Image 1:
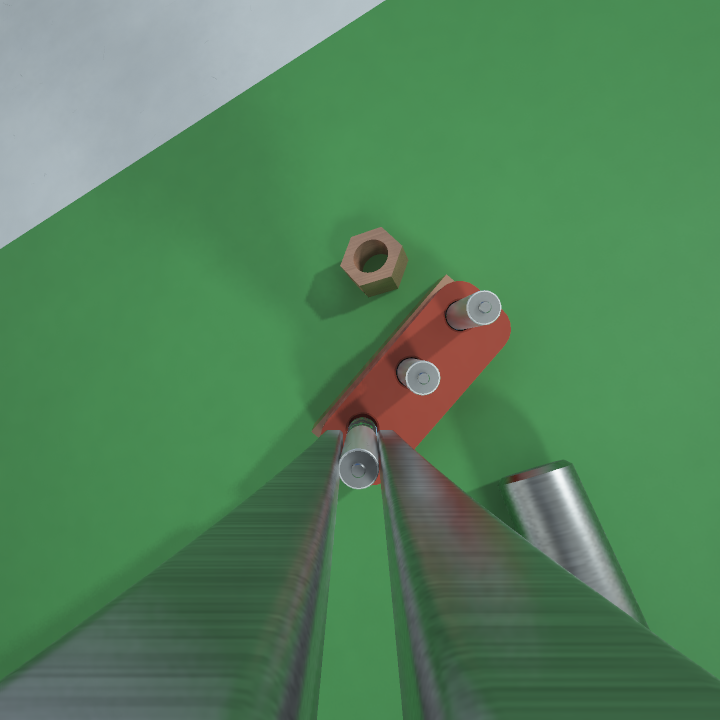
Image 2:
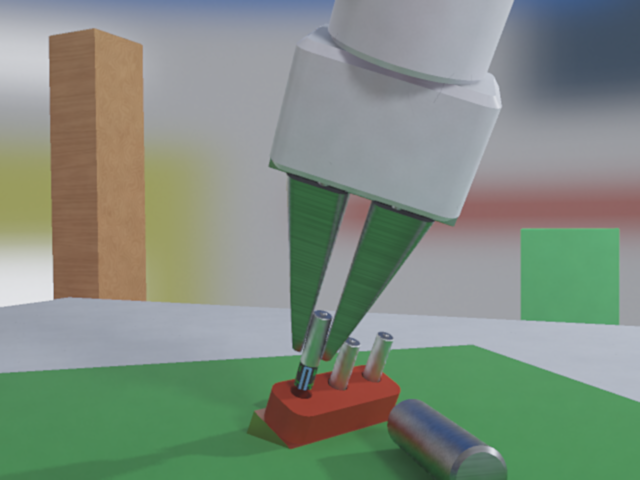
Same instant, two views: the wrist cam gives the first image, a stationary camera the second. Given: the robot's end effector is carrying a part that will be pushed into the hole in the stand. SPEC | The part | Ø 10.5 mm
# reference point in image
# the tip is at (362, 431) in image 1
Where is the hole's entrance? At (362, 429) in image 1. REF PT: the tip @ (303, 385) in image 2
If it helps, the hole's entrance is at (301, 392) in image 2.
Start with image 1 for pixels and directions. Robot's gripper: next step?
It's lined up and straight, so slide it straight in.
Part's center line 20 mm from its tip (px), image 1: (361, 445)
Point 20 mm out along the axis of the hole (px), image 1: (362, 441)
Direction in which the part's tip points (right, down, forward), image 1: [0.03, -0.04, 1.00]
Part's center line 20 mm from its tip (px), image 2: (312, 353)
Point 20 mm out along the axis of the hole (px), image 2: (310, 361)
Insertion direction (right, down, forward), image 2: [-0.27, 0.91, 0.33]
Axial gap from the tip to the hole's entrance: 4.6 mm
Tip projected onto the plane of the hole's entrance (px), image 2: (301, 392)
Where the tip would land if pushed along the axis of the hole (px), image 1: (362, 429)
